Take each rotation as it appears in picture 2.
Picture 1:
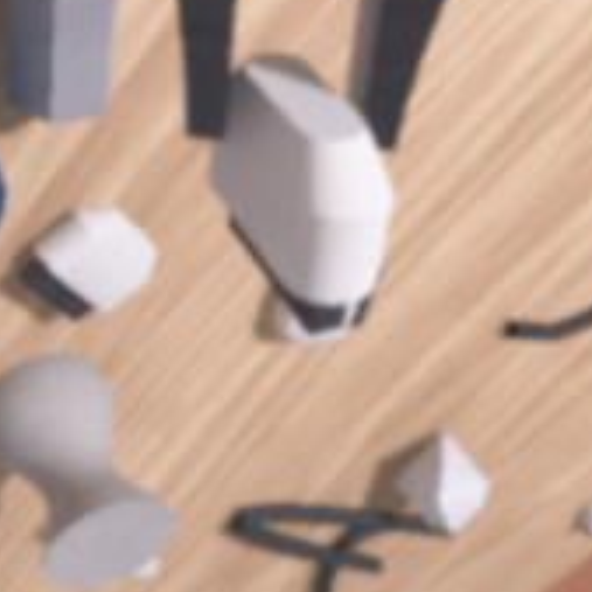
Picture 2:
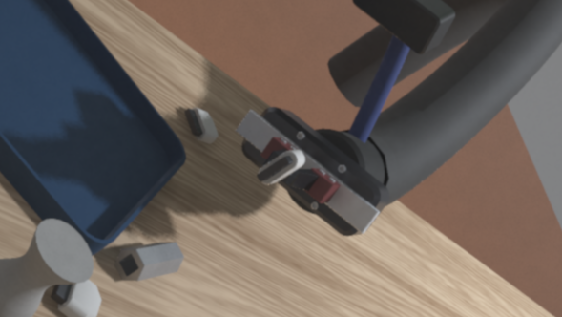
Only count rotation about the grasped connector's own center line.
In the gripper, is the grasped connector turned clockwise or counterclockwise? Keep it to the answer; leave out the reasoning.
Clockwise
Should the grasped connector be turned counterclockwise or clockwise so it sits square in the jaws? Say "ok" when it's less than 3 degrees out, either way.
Counterclockwise
